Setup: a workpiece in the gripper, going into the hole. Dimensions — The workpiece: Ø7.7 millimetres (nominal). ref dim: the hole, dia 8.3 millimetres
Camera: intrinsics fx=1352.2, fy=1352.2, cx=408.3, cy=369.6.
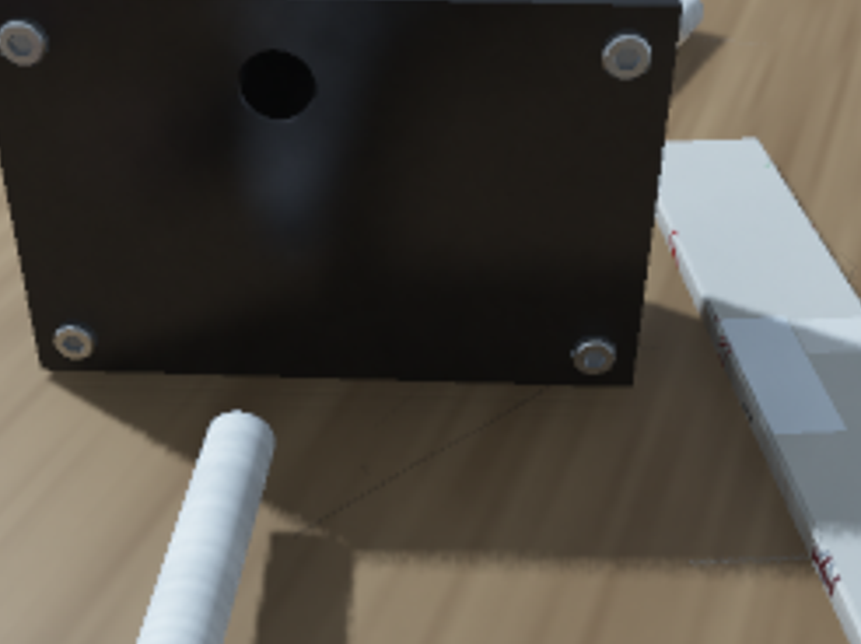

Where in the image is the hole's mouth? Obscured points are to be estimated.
[276, 87]

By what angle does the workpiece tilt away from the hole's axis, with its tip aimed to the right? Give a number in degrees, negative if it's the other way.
+3

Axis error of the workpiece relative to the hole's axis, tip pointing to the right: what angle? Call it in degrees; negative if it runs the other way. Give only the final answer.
+3

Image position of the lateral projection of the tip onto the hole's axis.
[248, 190]

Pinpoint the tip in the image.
[241, 439]

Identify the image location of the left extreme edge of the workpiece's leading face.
[208, 430]

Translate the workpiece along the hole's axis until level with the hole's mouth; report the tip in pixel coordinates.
[267, 320]

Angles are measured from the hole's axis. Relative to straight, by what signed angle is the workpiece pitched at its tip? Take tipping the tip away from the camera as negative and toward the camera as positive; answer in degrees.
-2°

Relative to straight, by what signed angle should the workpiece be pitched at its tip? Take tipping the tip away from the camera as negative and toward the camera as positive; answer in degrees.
+2°

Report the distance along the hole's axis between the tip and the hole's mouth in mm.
23.6 mm

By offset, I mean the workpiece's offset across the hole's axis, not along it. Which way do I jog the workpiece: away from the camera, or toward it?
toward

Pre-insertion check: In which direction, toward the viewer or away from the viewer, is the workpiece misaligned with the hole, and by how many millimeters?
Away from the viewer, 31.8 mm

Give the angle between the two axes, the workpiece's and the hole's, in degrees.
4

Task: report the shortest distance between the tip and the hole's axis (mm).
32.2
